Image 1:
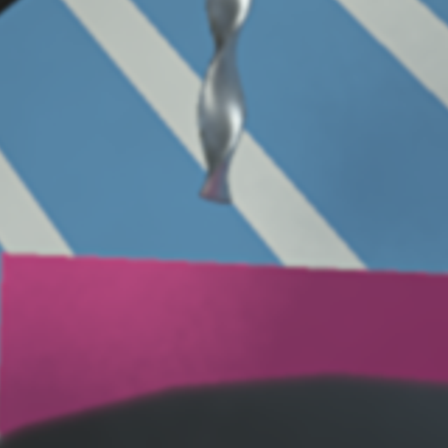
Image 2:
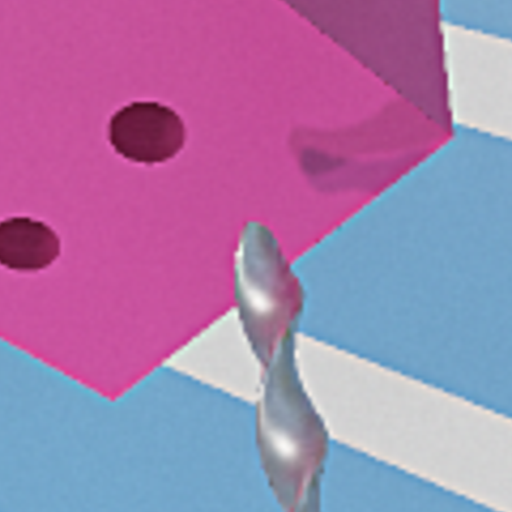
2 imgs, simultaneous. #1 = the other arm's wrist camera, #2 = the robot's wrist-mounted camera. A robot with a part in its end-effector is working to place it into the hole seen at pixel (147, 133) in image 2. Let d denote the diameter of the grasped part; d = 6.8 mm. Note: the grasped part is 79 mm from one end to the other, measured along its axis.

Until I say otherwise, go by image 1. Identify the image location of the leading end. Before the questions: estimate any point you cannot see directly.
(216, 199)
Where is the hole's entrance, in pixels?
(216, 269)
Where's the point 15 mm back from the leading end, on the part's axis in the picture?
(223, 91)
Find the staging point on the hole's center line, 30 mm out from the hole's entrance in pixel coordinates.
(230, 27)
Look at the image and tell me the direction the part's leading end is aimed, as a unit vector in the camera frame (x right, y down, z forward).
[-0.06, 1.00, 0.00]
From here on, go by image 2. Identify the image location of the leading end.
(261, 243)
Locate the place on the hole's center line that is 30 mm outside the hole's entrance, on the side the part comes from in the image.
(144, 363)
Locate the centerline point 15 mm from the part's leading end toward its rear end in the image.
(280, 363)
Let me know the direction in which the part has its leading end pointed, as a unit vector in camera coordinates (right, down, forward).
[-0.13, -0.89, 0.44]
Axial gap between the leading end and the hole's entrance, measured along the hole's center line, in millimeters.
10 mm
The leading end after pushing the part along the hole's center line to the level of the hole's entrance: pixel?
(259, 172)
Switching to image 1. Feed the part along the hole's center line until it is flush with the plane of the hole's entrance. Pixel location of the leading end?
(212, 271)
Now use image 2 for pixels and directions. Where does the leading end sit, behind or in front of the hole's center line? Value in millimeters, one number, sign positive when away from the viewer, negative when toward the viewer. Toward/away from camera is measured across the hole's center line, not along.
5
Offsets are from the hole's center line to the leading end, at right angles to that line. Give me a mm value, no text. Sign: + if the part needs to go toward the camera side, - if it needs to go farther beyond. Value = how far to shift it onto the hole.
5
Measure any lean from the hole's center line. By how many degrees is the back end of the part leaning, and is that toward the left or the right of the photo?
6°, toward the right.
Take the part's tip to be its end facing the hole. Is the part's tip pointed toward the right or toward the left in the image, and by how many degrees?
Toward the left, 6°
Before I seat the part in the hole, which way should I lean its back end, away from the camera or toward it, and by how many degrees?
Toward the camera, by 4 degrees.
